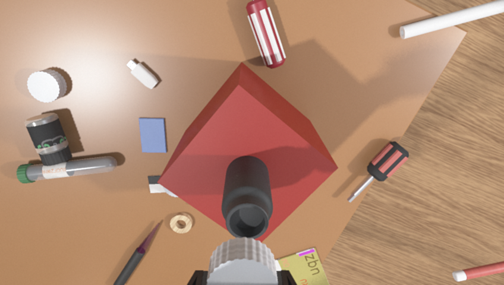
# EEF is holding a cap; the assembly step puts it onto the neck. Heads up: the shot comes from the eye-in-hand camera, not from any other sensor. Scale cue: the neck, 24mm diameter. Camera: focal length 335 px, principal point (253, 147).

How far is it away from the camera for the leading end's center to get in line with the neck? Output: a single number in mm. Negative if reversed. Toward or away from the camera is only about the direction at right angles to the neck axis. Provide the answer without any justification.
2

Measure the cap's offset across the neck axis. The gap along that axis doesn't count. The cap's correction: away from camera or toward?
Away from the camera.

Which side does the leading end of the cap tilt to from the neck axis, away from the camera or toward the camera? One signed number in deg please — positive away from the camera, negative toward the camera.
1

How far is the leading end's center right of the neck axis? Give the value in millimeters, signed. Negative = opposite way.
-2

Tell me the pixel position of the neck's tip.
(247, 222)

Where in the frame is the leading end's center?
(242, 264)

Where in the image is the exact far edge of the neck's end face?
(246, 240)

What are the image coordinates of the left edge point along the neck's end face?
(226, 222)

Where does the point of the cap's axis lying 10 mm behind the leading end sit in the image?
(242, 280)

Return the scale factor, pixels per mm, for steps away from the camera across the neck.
1.5

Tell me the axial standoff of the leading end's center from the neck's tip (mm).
35 mm

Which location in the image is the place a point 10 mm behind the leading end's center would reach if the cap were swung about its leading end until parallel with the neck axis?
(242, 281)

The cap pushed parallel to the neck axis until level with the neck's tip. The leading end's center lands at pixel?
(243, 219)
